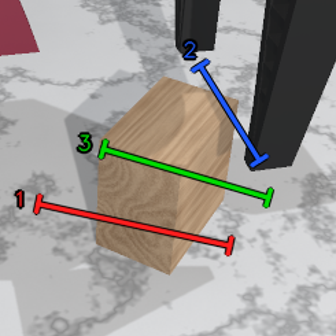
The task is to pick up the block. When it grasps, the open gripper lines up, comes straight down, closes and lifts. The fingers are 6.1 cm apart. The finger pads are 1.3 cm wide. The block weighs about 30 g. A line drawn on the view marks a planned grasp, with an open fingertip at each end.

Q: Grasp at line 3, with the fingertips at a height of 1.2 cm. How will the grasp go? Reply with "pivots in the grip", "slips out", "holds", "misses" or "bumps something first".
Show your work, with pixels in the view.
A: Open fingertips: [103, 149] and [268, 197]
Way in: clear.
The fingers overlap it by 3.1 cm from their tips.
Width at the pads: 2.8 cm
Once gripped, the pads press on it about 5° from head-on.
Weight: about 30 g
Center of mass: [166, 172], 1.5 cm horizontally from the middle of where it's gripped
The pads can hold that.
Answer: holds
